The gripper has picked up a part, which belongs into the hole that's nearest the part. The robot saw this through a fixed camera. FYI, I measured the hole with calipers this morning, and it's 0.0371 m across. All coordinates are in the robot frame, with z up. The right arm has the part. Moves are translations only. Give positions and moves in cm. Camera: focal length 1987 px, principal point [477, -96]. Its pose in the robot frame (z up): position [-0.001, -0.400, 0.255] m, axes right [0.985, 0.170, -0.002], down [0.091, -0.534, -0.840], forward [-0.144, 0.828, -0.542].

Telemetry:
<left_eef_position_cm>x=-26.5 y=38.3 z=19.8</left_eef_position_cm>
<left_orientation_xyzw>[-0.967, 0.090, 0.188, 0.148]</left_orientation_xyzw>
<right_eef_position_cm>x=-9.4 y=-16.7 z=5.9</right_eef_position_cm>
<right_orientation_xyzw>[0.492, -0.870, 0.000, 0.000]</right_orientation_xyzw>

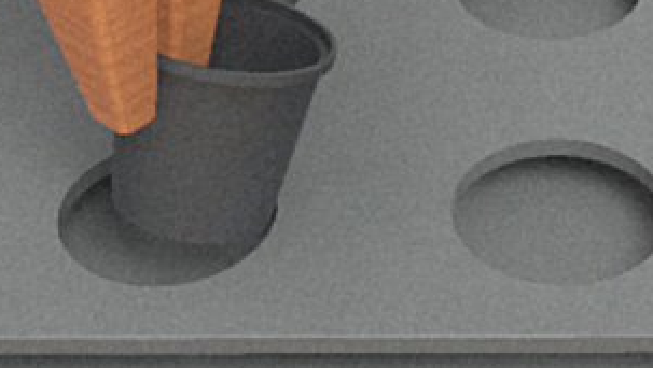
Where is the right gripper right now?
x=-9.4 y=-16.7 z=5.9
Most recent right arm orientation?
[0.492, -0.870, 0.000, 0.000]
